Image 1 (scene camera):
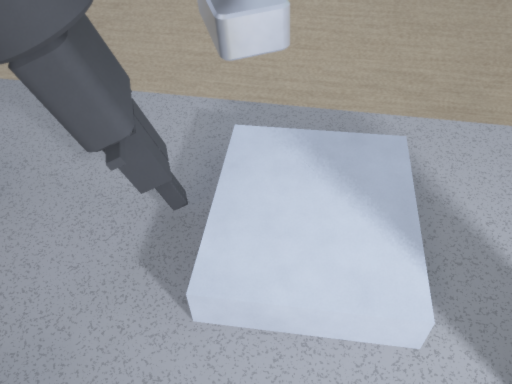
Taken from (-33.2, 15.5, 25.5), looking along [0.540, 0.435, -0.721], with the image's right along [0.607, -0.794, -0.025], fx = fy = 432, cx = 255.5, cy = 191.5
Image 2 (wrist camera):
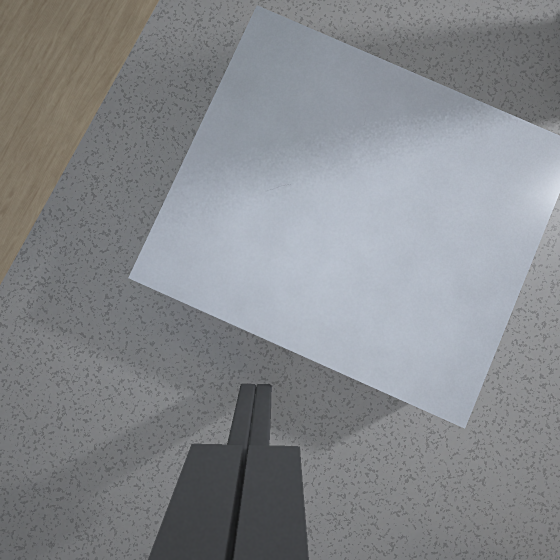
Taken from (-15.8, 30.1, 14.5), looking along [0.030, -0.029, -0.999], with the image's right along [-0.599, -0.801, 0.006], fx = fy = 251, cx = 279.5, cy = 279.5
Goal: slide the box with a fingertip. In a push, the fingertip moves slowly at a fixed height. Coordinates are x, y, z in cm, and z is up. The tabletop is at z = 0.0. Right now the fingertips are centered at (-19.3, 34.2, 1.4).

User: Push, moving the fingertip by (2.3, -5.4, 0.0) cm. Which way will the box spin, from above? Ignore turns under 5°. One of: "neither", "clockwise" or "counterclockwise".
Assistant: neither
